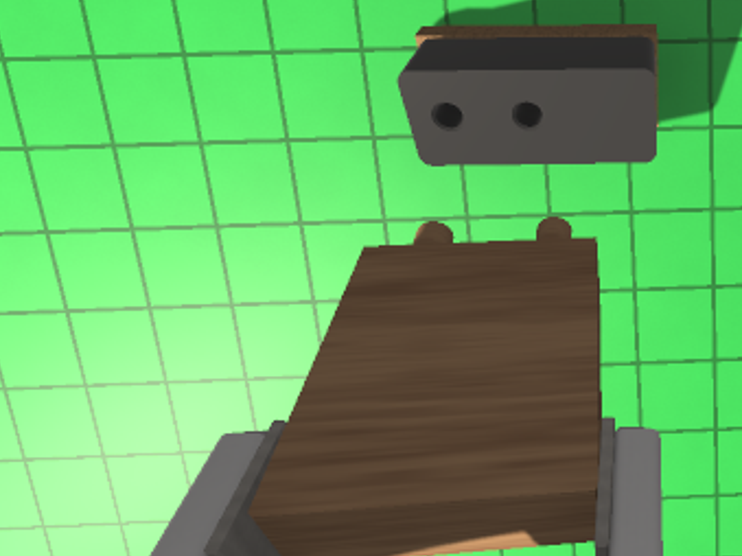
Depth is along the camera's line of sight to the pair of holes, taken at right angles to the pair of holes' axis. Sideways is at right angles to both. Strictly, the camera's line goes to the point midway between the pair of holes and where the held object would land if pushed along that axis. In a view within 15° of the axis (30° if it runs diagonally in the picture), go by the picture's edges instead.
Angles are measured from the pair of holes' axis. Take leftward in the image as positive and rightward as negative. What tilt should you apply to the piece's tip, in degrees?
-3°

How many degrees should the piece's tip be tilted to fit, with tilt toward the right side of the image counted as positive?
3°

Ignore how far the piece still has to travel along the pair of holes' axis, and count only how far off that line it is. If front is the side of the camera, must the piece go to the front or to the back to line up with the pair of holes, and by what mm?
To the back, 15.4 mm.

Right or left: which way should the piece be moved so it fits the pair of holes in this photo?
left
